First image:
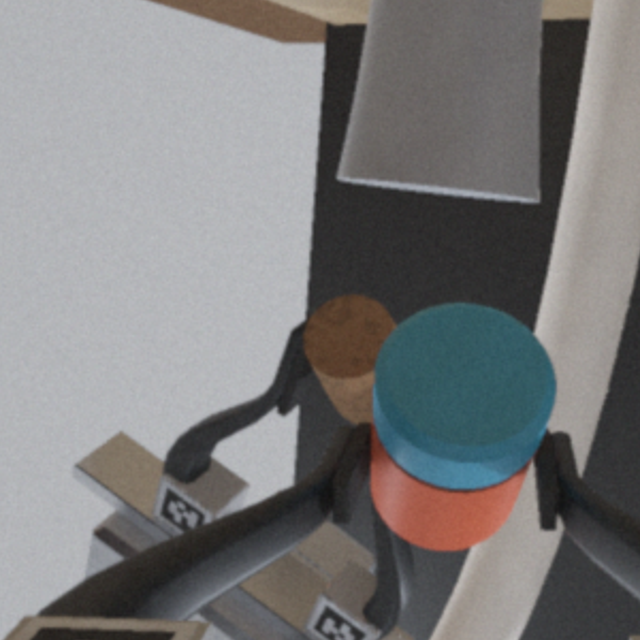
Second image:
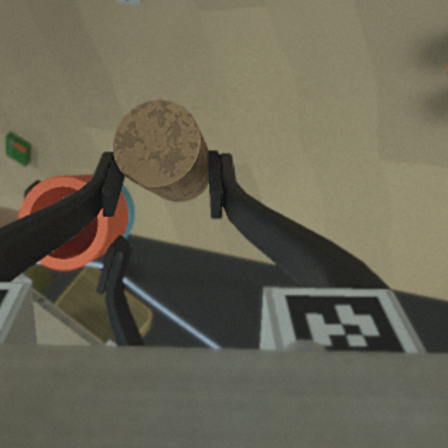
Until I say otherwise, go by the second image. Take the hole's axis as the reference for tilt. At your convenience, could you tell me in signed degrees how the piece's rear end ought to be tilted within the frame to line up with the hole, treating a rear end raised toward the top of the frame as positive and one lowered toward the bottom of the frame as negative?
-13.9°

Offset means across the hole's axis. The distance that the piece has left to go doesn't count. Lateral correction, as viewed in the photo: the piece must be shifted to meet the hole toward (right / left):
Left

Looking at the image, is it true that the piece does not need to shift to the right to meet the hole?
Yes

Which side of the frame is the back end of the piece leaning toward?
Left

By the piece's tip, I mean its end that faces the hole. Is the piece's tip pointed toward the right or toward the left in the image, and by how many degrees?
Toward the right, 5.7°

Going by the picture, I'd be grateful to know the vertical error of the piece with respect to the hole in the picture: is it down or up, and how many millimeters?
Up, 14.4 mm
